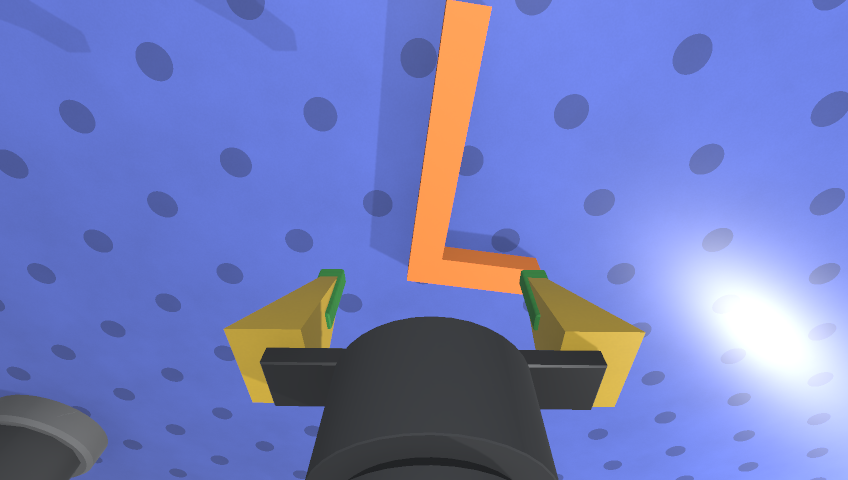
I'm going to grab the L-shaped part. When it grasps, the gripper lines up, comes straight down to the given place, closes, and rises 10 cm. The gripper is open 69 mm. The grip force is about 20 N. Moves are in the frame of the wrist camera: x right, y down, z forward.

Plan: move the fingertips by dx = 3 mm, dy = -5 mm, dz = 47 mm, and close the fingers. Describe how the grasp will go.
The fingers miss it, and close on air.

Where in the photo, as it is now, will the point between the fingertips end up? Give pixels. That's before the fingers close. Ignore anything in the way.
(436, 258)

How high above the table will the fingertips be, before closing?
19 mm

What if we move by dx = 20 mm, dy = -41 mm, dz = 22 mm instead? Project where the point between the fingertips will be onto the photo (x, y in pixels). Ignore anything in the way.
(475, 181)

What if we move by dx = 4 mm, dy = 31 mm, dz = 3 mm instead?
(442, 351)

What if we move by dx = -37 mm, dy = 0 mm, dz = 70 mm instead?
(365, 264)

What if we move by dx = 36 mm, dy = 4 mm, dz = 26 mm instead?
(507, 279)

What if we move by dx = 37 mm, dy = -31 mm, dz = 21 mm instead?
(513, 204)

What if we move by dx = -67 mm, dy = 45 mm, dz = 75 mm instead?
(315, 340)

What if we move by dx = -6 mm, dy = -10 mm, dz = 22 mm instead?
(418, 249)
